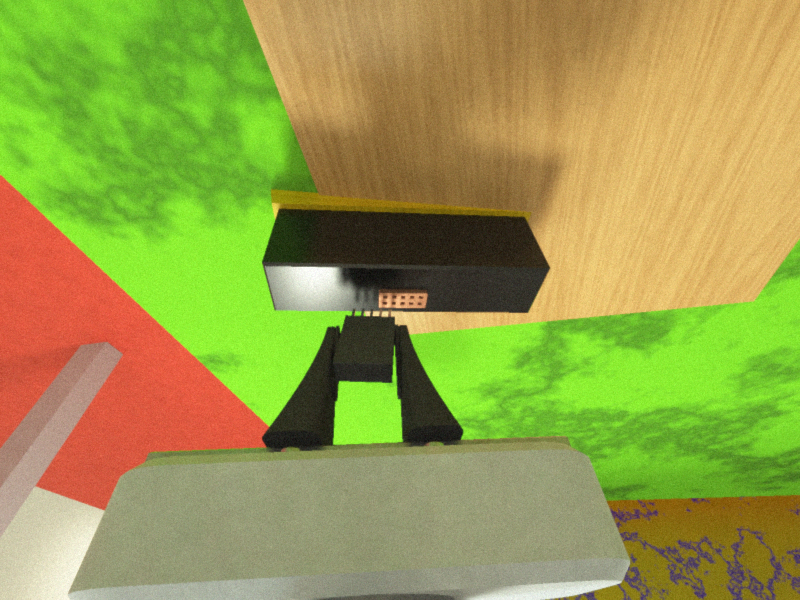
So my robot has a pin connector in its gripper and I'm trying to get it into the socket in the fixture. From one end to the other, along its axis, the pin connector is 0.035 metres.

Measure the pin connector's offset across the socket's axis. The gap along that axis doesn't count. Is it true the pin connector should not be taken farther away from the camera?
Yes
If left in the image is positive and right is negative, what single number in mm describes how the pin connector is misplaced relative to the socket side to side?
+12.3 mm
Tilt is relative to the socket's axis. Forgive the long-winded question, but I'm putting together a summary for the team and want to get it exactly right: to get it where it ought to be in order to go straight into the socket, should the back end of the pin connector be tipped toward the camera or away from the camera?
Away
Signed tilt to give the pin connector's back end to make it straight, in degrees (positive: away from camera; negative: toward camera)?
+17°
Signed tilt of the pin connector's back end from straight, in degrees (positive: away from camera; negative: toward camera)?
-17°
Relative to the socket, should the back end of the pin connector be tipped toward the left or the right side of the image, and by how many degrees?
Toward the right side, 4 degrees
